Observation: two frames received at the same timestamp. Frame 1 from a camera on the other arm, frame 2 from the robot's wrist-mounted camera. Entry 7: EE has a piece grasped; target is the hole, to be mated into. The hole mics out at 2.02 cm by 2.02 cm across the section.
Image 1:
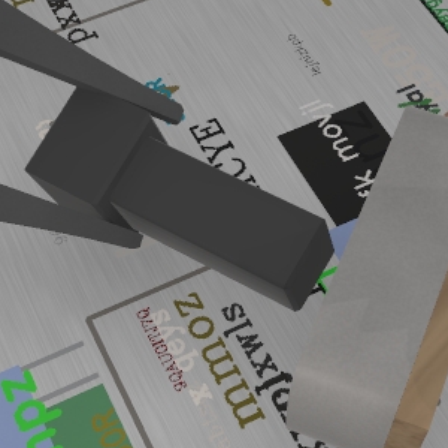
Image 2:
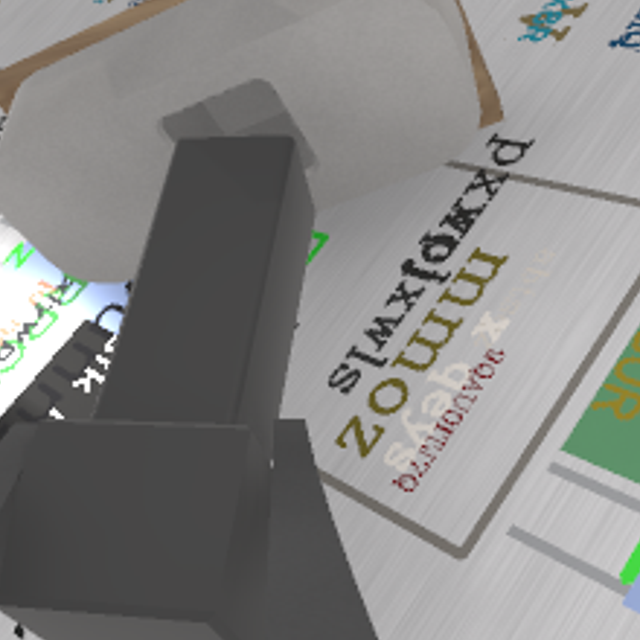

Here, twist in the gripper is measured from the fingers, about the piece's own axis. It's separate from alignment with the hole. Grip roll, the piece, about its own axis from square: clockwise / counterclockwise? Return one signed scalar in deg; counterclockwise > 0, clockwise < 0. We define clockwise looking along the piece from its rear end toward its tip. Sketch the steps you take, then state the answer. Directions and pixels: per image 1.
Across its tip, its midline runs from (295, 299) to (330, 238)
Square in the fingers, that would run from (296, 301) to (329, 236)
So it's rolled about 12° counterclockwise
So: 12
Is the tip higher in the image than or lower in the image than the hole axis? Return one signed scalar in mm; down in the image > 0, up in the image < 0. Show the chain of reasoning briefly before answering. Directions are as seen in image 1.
Tip at (313, 268), hole at (345, 271)
Gap along the axis ≈ 7.7 mm
Pushed straight in, it lands at (342, 278)
Its miss has a component of 8.2 px down in the image
Scale that way ≈ 4.13 px/mm
Offset = 8.2 / 4.13 = 2.0 mm
So: 2.0
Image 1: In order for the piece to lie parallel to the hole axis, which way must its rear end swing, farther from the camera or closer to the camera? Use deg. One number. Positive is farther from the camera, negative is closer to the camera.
-9
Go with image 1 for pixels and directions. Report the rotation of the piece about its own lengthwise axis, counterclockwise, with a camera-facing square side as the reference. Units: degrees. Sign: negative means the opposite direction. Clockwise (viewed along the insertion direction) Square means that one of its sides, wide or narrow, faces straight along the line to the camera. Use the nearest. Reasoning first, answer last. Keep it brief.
Across its tip, its midline runs from (295, 299) to (330, 238)
Square to the camera, that would run from (297, 301) to (329, 235)
So it's rolled about 15° counterclockwise
So: 15
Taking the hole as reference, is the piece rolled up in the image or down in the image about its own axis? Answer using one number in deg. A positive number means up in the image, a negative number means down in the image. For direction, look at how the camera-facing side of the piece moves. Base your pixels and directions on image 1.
-16
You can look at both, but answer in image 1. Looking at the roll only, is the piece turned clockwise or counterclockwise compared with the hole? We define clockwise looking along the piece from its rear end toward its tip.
clockwise
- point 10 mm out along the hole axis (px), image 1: (307, 258)
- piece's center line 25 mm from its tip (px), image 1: (228, 227)
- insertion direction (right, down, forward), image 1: [0.93, 0.34, -0.18]
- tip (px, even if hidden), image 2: (249, 175)
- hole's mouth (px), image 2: (239, 146)
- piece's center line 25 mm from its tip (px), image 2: (219, 297)
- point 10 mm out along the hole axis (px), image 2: (236, 184)
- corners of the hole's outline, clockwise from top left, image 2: (156, 124), (262, 79), (318, 167), (218, 205)
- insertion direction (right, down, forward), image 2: [-0.01, -0.75, 0.66]
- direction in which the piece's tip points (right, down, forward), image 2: [0.13, -0.83, 0.55]
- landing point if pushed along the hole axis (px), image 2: (251, 145)
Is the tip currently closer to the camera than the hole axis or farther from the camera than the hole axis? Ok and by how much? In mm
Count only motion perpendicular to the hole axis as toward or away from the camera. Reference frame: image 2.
0.4 mm closer
